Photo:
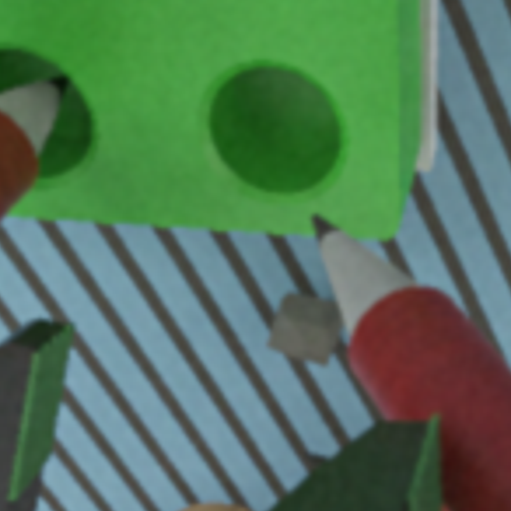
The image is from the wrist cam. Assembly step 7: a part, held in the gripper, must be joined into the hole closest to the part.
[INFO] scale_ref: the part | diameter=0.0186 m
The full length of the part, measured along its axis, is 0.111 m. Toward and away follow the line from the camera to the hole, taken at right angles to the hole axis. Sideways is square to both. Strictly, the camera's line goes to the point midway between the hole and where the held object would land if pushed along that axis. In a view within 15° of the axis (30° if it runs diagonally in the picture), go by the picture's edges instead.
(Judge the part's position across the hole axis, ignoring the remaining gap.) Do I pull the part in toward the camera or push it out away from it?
Pull it in toward the camera, 1 mm.
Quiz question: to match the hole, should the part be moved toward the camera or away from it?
Toward it
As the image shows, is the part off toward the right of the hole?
Yes
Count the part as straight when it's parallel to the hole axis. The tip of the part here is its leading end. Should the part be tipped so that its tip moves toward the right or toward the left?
Its tip should move toward the right.
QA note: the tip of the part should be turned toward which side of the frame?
Right
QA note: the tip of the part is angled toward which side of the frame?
Left
